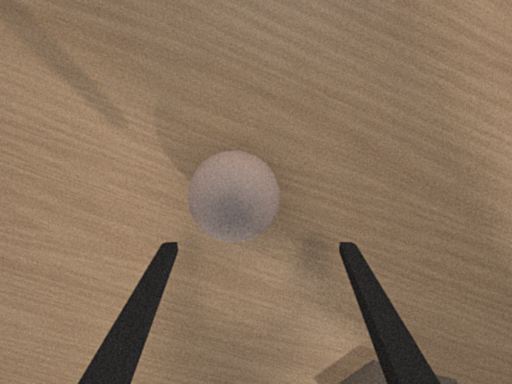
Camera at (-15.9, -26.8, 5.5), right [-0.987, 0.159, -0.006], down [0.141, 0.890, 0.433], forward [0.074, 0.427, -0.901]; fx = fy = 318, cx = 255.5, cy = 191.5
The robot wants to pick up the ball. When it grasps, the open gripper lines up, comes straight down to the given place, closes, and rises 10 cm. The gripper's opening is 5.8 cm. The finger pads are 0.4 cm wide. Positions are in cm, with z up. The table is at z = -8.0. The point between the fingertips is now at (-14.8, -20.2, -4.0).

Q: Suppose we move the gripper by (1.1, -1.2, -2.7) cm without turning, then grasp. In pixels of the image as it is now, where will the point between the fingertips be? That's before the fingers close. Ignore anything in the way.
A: (229, 188)

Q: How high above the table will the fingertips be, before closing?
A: 1.3 cm

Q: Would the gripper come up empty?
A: No

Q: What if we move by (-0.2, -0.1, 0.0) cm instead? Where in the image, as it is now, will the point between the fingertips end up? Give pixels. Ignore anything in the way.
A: (262, 243)

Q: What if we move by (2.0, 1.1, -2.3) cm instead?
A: (218, 241)
